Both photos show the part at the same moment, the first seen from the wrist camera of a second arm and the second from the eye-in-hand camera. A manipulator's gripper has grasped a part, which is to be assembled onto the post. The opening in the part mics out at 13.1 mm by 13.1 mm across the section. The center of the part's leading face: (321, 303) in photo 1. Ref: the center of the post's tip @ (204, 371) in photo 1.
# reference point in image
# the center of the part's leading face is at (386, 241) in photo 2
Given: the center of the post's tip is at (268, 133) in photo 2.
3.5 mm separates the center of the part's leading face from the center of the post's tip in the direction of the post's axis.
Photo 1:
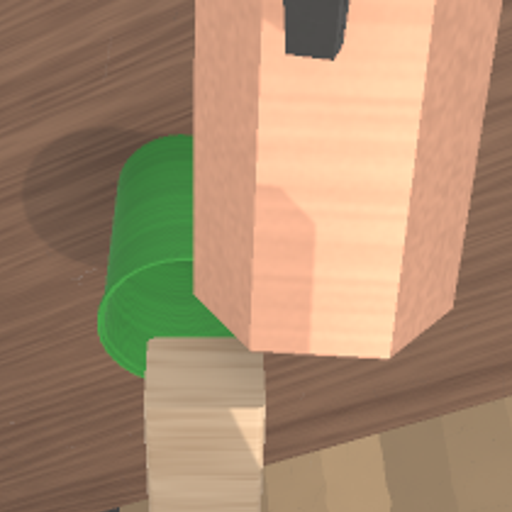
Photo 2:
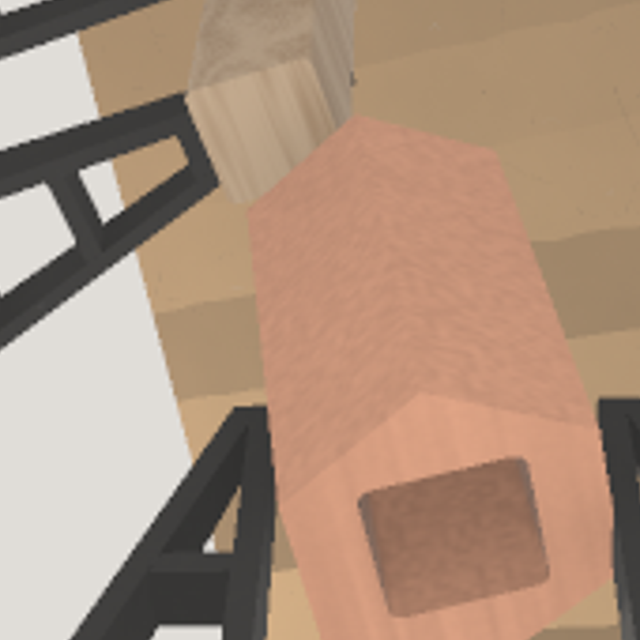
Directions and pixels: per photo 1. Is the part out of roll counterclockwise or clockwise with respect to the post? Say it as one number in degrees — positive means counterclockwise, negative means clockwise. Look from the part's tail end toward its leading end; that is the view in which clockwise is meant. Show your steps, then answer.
Across its leading end, its midline runs from (201, 297) to (444, 310)
Matched to the post, that would run from (201, 303) to (442, 304)
So it's rolled about 6° clockwise
Final answer: -6

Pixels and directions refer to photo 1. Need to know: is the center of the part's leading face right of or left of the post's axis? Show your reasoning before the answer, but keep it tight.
Leading end at (321, 303), post at (204, 371)
Gap along the axis ≈ 3.5 mm
Pushed straight on, it lands at (319, 331)
Its miss has a component of 112.8 px right
Scale that way ≈ 9.13 px/mm
Offset = 112.8 / 9.13 = 12.4 mm
Final answer: Right

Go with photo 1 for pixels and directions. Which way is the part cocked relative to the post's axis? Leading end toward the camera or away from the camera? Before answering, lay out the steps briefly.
If it were straight, the part would be seen about 58° from end-on
It's seen about 65° from end-on
Its tail end leans 65 - 58 = 7° away from the camera, so its leading end points toward the camera
Final answer: Toward

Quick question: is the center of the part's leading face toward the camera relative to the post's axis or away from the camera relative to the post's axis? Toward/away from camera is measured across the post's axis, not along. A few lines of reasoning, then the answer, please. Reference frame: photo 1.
Photo 1: leading end at (321, 303), post at (204, 371)
Photo 2: leading end at (386, 241), post at (268, 133)
Let g be the gap along the axis, d the offset away from photo 1's camera, and s the offset to the right in photo 1
s ≈ 12.3 mm
In photo 1 it looks 7.3 mm out along the axis: 0.82 g + 0.58 d - 0.04 s = 7.3
In photo 2 it looks 12.6 mm across the axis (right is positive): 0.92 d + 0.38 s = 12.6
Solving: g = 3.4 mm, d = 8.6 mm
Final answer: Away
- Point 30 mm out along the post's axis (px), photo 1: (204, 87)
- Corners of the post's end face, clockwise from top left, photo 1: (147, 338), (261, 338), (266, 407), (143, 407)
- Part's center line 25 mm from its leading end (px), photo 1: (341, 59)
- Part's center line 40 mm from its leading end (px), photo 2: (443, 485)
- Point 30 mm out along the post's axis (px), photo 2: (249, 302)
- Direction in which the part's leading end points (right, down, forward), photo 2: [-0.15, -0.58, 0.80]
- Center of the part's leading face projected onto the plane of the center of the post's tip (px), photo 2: (386, 223)

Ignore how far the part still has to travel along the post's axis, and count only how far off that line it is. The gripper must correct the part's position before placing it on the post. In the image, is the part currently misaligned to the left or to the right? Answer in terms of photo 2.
To the right

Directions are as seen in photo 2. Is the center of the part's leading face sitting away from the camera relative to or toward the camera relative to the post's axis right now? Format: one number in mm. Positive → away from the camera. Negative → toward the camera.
9.1

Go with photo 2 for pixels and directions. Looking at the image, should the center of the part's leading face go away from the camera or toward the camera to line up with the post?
Toward
